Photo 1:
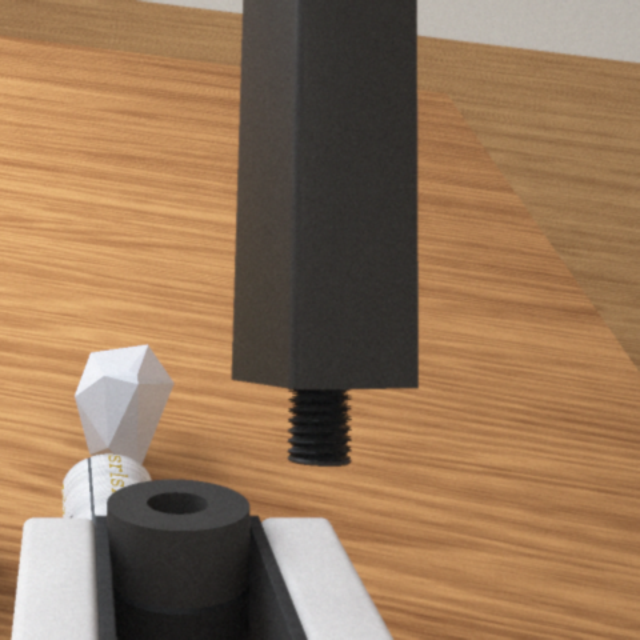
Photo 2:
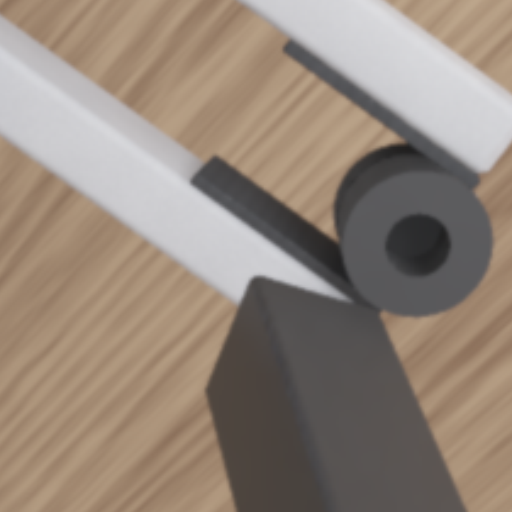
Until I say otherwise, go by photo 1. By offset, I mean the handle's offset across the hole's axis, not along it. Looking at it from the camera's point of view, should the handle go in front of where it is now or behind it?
behind

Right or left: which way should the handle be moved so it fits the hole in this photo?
left

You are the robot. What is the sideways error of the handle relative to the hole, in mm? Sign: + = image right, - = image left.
+22.7 mm

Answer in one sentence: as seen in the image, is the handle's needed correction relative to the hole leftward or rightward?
Its needed correction is leftward.

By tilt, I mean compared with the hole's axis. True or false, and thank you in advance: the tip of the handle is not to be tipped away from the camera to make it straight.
False
